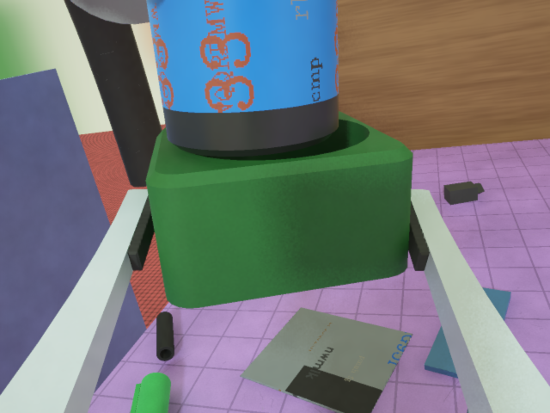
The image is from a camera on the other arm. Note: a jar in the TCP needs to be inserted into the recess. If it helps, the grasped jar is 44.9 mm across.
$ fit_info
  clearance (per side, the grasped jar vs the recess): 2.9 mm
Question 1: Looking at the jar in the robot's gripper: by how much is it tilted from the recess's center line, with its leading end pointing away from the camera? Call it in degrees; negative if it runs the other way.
0

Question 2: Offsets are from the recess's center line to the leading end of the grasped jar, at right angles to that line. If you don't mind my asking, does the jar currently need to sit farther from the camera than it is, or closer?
farther

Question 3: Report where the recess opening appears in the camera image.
[275, 134]

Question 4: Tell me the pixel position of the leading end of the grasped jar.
[253, 135]

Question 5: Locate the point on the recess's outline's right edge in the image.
[367, 128]

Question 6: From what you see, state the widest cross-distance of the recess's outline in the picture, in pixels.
187 px

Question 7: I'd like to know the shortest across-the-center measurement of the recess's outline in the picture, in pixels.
42 px

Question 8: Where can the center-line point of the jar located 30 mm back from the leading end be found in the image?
[244, 13]

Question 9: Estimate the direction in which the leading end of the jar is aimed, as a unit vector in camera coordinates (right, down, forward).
[0.06, 0.93, 0.36]

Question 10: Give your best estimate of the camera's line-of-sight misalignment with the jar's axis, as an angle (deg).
77°

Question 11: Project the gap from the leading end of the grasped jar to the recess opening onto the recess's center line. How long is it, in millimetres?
0.9 mm

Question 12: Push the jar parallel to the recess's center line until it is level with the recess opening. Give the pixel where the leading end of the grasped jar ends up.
[254, 139]

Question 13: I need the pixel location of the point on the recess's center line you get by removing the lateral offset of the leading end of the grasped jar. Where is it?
[275, 131]

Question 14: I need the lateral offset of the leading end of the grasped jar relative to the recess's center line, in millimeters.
6.8 mm
